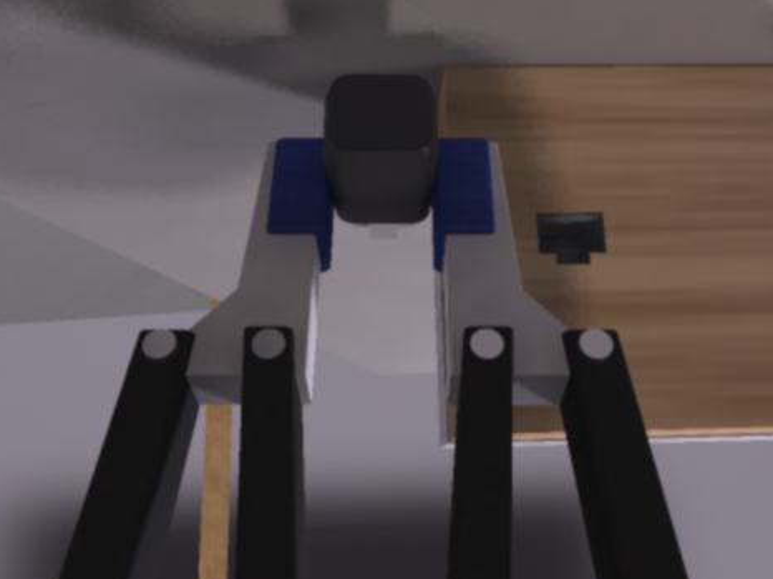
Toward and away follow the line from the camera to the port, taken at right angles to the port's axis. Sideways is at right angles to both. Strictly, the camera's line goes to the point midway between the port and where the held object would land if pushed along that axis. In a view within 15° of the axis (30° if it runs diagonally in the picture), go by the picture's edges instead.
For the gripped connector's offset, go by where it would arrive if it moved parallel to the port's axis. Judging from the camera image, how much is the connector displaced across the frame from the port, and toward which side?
35 mm toward the left
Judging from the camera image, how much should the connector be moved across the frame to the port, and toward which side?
35 mm toward the right
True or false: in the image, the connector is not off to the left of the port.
False
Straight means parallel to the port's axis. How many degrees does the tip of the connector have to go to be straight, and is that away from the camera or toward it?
2°, toward the camera
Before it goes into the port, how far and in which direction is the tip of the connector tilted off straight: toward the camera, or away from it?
2° away from the camera
